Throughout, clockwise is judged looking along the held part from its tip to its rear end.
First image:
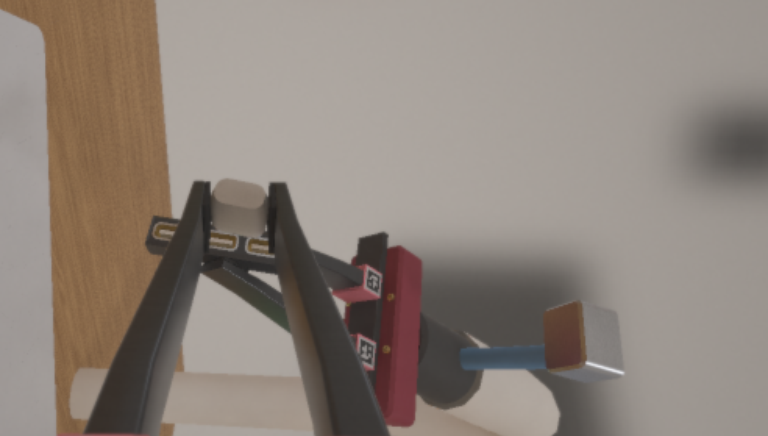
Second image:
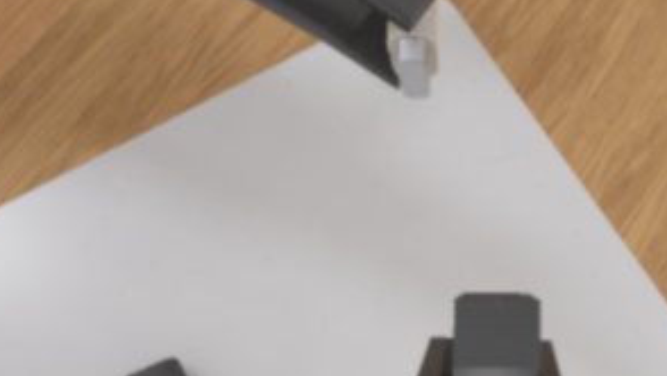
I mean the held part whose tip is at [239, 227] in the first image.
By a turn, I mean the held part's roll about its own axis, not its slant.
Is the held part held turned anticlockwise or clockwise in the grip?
Anticlockwise
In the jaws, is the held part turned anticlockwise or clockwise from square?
Anticlockwise
